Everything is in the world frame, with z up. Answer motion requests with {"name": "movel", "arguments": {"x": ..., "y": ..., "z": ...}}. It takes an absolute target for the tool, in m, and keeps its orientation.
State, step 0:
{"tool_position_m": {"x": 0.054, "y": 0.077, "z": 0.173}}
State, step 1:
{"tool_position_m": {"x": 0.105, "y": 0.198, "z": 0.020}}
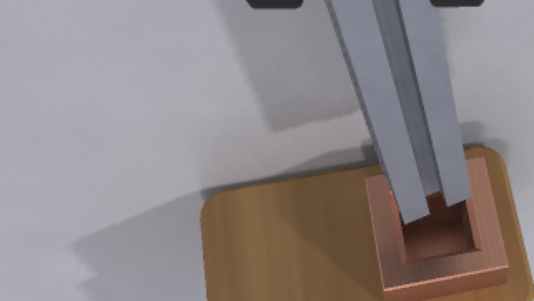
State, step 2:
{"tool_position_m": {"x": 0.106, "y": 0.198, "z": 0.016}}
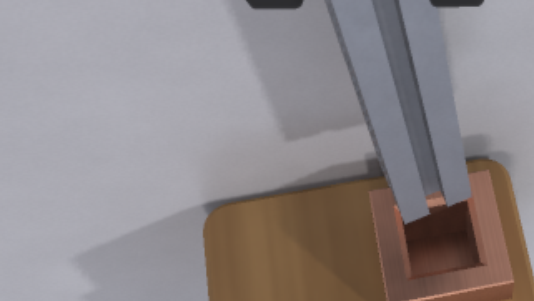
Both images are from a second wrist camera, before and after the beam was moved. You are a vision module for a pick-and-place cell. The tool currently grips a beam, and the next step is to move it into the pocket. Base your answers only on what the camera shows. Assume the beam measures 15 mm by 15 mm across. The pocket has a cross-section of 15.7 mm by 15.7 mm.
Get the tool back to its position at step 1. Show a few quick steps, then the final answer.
Now at {"x": 0.106, "y": 0.198, "z": 0.016}
Move by {"x": -0.001, "y": 0.000, "z": 0.004}
x: 0.106 - 0.001 = 0.105
y: 0.198 + 0.000 = 0.198
z: 0.016 + 0.004 = 0.020
So: {"name": "movel", "arguments": {"x": 0.105, "y": 0.198, "z": 0.020}}
